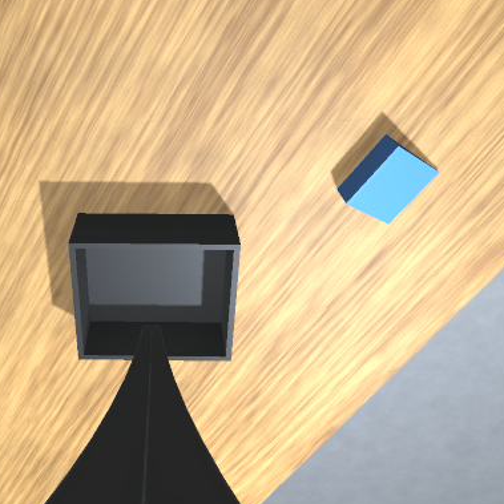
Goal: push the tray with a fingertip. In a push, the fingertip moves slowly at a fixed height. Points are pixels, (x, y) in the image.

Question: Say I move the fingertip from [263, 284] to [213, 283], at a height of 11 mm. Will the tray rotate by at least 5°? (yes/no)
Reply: no
